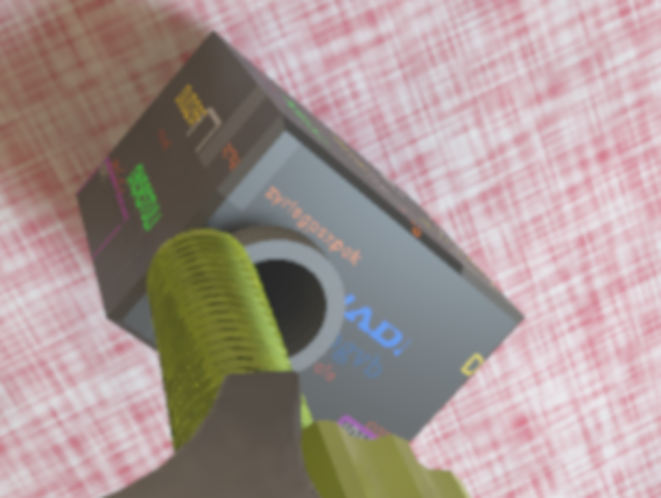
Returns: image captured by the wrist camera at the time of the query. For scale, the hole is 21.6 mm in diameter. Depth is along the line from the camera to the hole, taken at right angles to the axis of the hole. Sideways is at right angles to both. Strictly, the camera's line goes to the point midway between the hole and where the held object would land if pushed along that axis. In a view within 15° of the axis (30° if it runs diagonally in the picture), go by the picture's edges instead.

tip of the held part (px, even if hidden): [200, 278]
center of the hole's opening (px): [271, 311]
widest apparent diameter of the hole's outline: 115 px
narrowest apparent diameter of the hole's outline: 101 px
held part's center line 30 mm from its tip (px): [219, 347]
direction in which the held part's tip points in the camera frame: [-0.21, -0.38, 0.90]
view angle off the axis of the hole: 28°
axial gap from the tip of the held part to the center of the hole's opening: 0.8 mm
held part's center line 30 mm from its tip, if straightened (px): [232, 350]
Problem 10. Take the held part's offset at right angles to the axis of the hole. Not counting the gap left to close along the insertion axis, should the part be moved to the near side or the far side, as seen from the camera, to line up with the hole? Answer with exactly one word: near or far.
far
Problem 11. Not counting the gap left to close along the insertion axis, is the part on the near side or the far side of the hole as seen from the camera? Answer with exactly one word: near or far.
near
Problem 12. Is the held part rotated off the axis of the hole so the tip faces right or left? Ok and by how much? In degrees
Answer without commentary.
right, 3°
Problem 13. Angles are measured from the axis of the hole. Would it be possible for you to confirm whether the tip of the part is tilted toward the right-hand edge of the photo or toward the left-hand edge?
It is tilted toward the right-hand edge.
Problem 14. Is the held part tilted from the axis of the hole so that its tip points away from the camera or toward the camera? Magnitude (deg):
away, 3°
